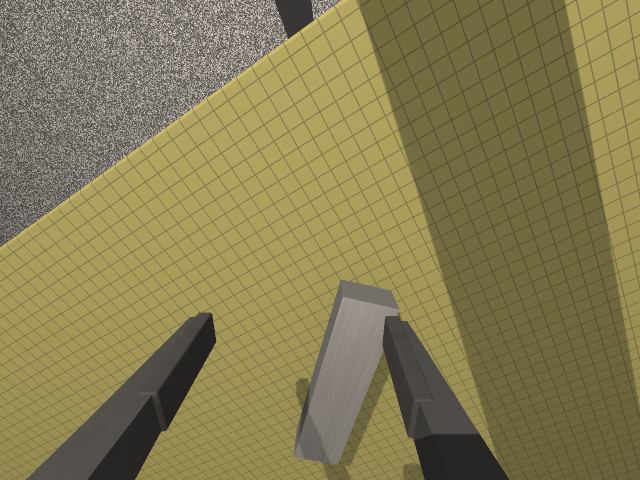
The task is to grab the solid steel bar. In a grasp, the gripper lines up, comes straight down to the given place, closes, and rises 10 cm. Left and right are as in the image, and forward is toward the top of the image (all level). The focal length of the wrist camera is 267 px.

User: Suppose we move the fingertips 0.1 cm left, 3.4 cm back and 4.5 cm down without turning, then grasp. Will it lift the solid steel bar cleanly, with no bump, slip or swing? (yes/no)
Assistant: no

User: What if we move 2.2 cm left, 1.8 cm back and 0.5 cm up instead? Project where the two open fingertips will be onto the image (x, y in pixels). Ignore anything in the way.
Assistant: [161, 371] and [326, 375]

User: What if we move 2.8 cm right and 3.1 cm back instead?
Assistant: [288, 388] and [443, 392]
